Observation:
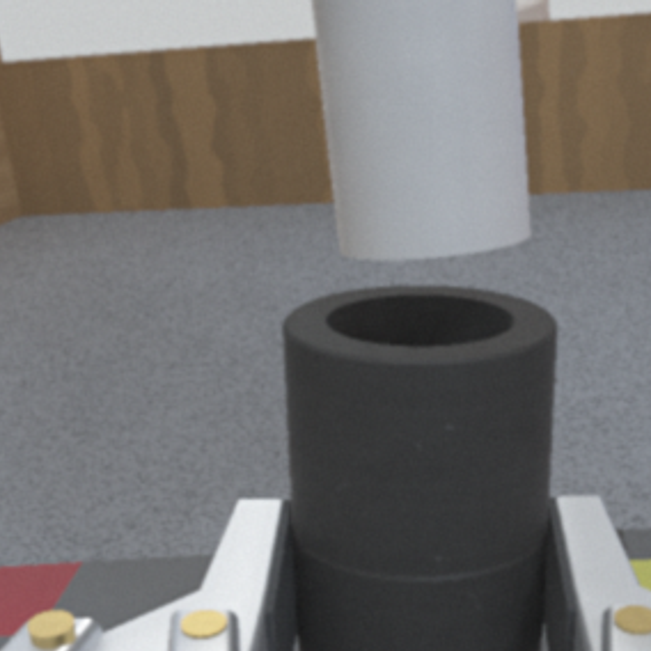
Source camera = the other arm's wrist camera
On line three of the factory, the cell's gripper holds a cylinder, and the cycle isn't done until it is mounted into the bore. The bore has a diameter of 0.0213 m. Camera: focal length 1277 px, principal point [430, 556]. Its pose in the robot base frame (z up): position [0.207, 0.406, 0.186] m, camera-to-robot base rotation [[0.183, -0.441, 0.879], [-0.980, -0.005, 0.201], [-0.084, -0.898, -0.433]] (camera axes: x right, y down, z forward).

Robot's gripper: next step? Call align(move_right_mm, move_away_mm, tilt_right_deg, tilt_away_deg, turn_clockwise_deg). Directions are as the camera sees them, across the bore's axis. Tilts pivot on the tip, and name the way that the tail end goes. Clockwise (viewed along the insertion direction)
align(-1.6, 3.6, 5, -4, 0)

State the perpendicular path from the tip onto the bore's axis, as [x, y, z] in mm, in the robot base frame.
[3.3, 2.2, 0.2]

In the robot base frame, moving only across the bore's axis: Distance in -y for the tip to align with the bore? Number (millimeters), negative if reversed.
-2

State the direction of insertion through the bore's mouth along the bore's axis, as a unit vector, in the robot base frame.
[-0.01, 0.09, -1.00]

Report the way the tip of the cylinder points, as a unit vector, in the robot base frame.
[-0.06, -0.02, -1.00]

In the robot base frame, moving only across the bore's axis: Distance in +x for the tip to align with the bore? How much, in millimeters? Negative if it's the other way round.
3

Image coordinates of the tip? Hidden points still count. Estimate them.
[435, 242]

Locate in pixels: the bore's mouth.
[420, 318]

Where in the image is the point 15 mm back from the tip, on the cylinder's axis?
[421, 93]

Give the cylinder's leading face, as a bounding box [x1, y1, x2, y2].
[340, 226, 529, 259]

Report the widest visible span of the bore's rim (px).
189

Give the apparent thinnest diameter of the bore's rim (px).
52

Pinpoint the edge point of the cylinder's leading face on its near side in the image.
[434, 257]

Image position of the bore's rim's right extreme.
[514, 319]

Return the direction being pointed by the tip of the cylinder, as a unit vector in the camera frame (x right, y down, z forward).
[0.09, 0.92, 0.37]

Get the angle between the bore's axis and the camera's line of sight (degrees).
74

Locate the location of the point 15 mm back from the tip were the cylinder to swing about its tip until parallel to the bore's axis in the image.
[435, 93]

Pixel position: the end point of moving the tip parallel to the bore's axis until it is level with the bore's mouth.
[434, 328]
